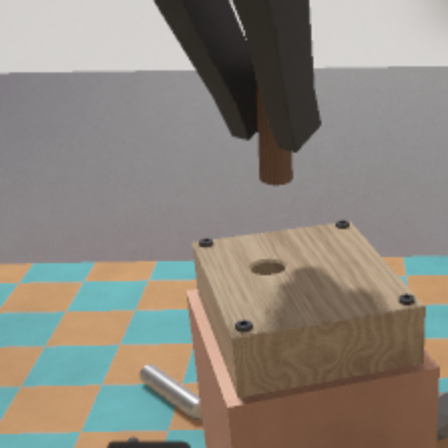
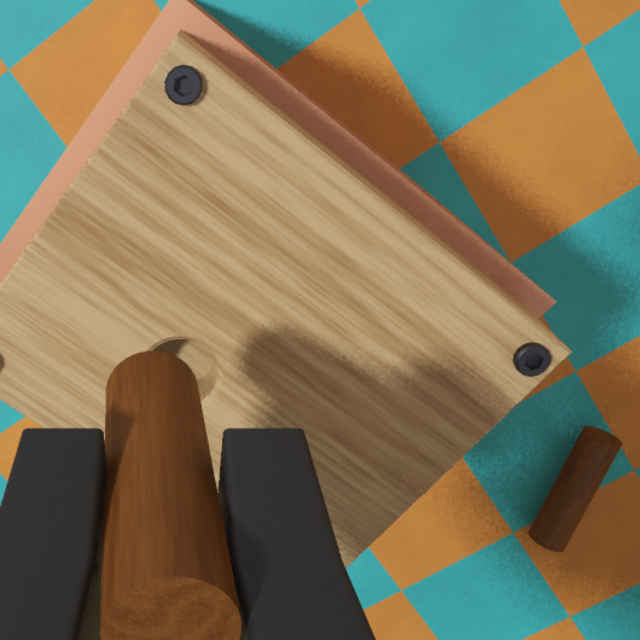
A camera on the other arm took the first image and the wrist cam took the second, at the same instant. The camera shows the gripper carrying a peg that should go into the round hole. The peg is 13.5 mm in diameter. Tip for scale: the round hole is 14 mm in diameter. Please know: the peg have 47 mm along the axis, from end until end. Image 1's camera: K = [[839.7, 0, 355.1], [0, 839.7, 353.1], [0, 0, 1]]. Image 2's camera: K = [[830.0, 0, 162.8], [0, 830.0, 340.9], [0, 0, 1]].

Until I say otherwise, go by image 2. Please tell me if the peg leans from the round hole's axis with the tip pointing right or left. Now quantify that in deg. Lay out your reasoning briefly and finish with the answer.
Tip at (152, 392)
30 mm back along its center line: (162, 521)
If it were straight, that would be at (138, 509)
The difference has a component of 24.9 px right
At about 8.84 px/mm, that's 24.9 / 8.84 = 2.8 mm
Its tail end leans asin(2.8 / 30) = 5° that way, so its tip points left
Answer: left, 5°
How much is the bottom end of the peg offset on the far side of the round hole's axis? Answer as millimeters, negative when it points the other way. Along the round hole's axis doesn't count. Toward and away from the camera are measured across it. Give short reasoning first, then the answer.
Image 2: tip at (152, 392), round hole at (180, 375)
Image 1: tip at (276, 178), round hole at (267, 266)
Let g be the gap along the axis, d the offset away from image 2's camera, and s the offset to the right in image 2
s ≈ -4.4 mm
In image 2 it looks 2.6 mm out along the axis: 0.42 g + 0.91 d + 0.03 s = 2.6
In image 1 it looks 35.3 mm out along the axis: 0.91 g - 0.29 d - 0.3 s = 35.3
Solving: g = 33.4 mm, d = -12.4 mm
Answer: -12.4
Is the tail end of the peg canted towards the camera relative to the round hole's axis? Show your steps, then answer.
If it were straight, the peg would be seen about 26° from end-on
It's seen about 29° from end-on
Its tail end leans 29 - 26 = 3° away from the camera, so its tip points towards the camera
Answer: no
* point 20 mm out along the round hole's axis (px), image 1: (264, 220)
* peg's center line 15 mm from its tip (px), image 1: (275, 142)
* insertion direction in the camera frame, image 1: [0.01, 0.86, 0.51]
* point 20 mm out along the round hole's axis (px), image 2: (177, 426)
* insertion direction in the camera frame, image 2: [0.04, -0.38, 0.92]
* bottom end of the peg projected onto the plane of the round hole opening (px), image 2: (161, 312)
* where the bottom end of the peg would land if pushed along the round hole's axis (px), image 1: (280, 254)
